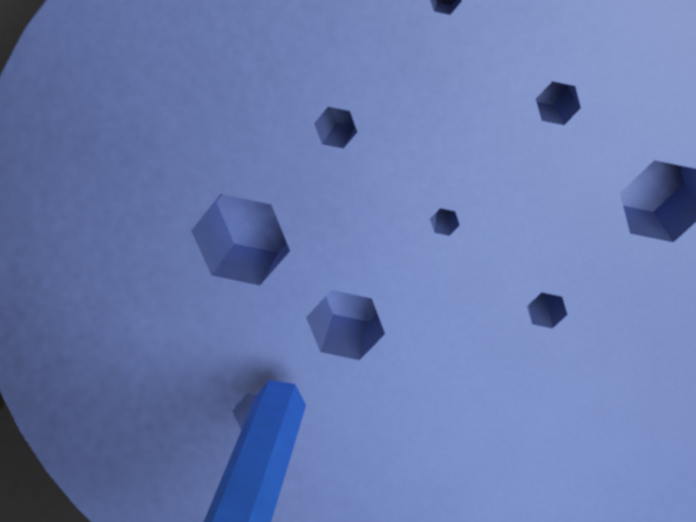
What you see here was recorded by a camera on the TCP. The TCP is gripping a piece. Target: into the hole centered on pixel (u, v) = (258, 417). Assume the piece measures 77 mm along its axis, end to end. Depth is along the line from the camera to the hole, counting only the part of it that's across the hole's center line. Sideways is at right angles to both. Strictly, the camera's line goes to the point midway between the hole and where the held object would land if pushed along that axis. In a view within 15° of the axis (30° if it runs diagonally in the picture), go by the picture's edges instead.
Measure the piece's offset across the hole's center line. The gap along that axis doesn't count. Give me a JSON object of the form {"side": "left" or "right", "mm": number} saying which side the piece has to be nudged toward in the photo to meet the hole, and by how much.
{"side": "left", "mm": 3}
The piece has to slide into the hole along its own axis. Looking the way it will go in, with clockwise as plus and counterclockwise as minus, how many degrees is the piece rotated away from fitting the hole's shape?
-3.6°
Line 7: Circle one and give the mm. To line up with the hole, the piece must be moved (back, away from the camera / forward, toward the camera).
Back, away from the camera, 12 mm
